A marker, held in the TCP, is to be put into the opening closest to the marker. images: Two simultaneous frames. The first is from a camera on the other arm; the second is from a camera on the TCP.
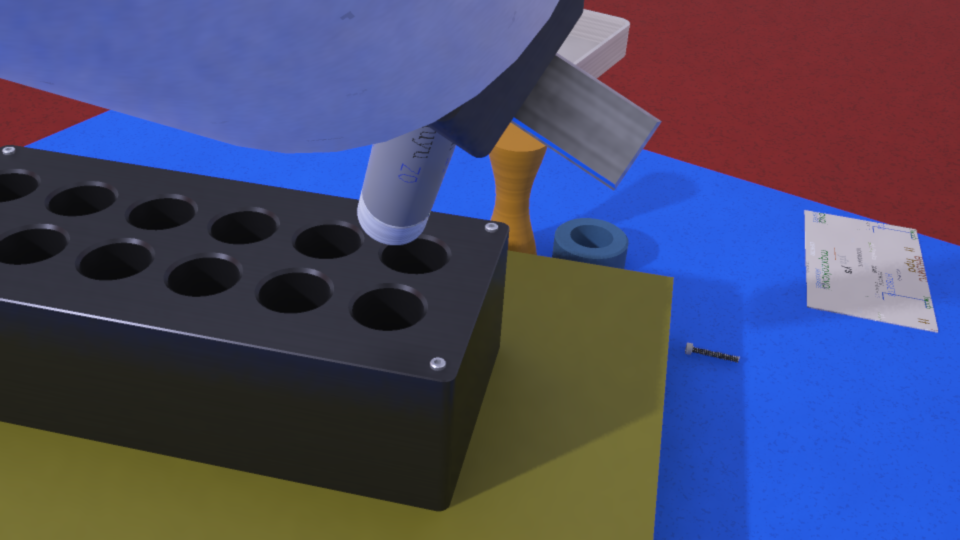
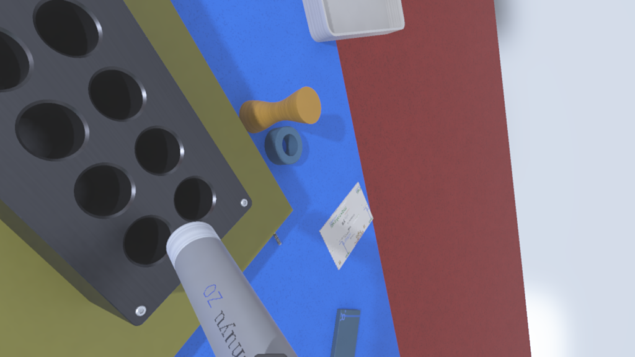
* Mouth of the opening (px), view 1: (388, 306)
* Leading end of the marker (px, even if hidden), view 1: (391, 215)
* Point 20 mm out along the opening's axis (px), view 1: (387, 247)
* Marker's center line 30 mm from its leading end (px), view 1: (410, 155)
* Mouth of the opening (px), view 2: (150, 240)
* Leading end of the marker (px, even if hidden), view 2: (190, 240)
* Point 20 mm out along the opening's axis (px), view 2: (173, 245)
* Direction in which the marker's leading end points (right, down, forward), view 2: [-0.56, -0.46, 0.69]
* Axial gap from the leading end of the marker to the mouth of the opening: 27.8 mm
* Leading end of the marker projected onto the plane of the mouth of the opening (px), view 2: (156, 235)
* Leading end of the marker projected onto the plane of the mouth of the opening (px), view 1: (392, 298)
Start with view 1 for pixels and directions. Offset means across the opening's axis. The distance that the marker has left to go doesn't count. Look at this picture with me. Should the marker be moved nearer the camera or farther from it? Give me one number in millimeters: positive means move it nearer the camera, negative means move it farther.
+3.4 mm
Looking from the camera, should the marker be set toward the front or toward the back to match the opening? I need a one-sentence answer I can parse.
It should be set toward the front.
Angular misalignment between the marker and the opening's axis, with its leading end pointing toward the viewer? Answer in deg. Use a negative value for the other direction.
-29
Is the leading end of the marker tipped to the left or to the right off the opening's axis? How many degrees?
Left, 9°
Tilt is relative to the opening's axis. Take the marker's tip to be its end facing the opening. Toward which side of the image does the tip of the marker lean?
Left
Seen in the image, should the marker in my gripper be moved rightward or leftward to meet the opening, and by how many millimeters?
Leftward, 1.1 mm
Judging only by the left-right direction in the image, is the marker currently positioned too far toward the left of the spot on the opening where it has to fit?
No
